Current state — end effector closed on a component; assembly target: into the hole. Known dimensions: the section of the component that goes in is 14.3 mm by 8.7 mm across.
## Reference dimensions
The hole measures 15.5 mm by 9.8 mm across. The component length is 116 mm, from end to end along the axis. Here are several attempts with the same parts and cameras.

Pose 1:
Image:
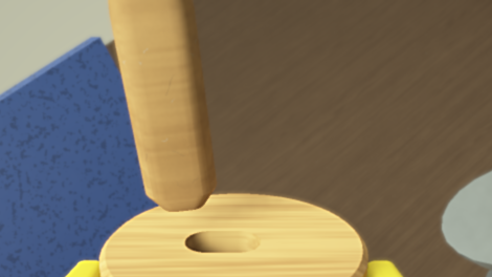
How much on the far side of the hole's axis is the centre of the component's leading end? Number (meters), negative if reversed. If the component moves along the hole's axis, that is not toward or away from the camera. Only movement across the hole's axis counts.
+0.005
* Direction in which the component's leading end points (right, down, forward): [0.07, 0.78, 0.62]

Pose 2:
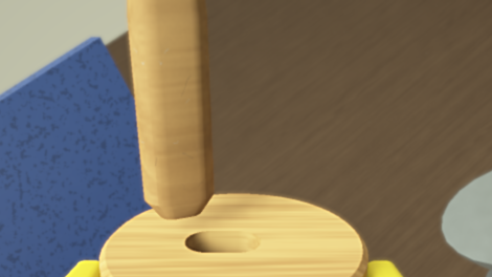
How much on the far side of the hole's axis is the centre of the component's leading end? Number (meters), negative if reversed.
+0.006
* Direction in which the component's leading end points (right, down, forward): [0.00, 0.86, 0.51]

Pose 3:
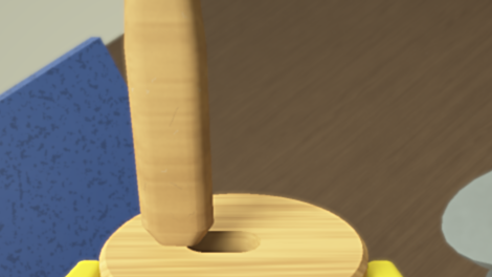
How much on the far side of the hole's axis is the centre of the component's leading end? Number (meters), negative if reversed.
+0.001
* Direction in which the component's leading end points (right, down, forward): [0.00, 0.86, 0.51]

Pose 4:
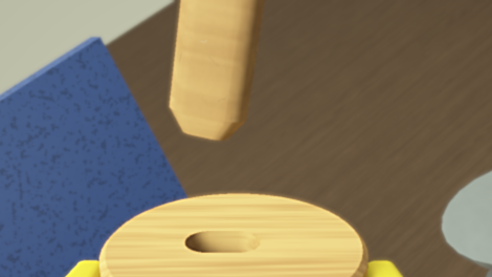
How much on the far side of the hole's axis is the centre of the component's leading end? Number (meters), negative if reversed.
-0.001
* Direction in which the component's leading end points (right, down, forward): [-0.17, 0.90, 0.41]

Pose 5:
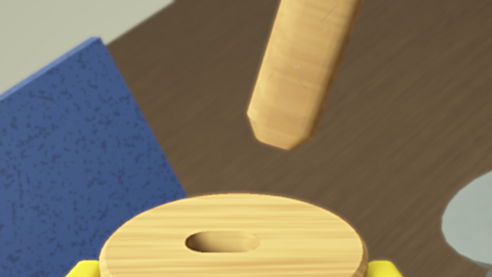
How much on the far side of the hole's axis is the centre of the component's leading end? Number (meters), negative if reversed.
+0.010
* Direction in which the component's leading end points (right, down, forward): [-0.30, 0.81, 0.50]

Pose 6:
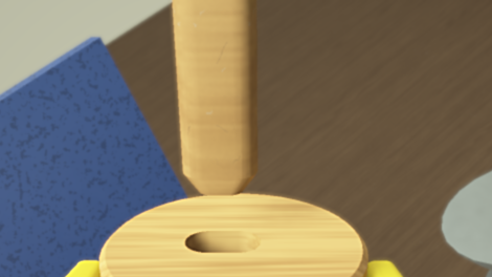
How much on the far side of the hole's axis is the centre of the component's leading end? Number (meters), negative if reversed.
0.000
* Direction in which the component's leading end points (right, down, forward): [0.00, 0.86, 0.51]

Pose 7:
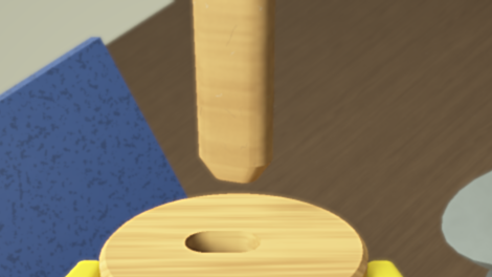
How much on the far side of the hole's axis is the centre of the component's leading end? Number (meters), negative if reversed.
0.000
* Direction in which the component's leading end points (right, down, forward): [-0.01, 0.86, 0.51]

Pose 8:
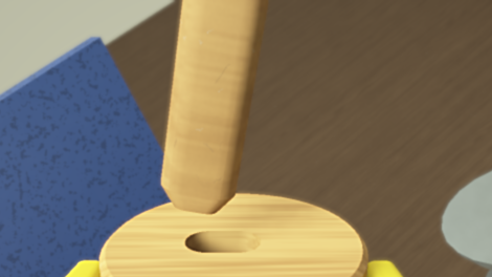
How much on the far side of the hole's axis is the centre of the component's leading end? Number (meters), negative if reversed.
-0.001
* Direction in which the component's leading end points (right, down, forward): [-0.18, 0.87, 0.46]
